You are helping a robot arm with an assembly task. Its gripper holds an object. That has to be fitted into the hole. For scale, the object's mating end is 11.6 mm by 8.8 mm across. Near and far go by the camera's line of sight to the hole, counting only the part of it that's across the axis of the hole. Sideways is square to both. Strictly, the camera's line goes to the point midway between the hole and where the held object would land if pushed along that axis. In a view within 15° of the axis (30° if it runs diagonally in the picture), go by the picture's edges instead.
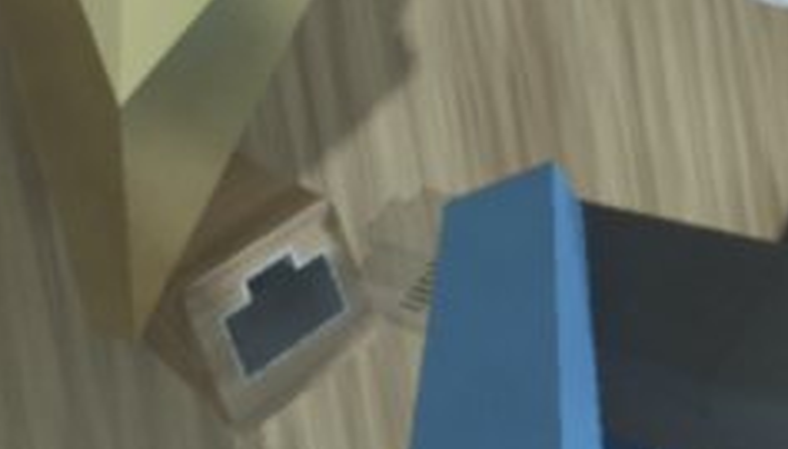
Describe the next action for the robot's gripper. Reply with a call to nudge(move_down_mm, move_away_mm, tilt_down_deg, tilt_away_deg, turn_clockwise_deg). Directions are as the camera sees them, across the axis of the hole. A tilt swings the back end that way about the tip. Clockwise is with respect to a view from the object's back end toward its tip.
nudge(10.8, -3.6, 7, -4, 14)
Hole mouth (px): (285, 313)
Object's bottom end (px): (403, 252)
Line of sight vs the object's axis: 38.8 degrees
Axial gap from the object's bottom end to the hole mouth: 8 mm
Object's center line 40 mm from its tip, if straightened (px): (646, 384)
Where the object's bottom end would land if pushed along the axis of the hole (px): (366, 232)
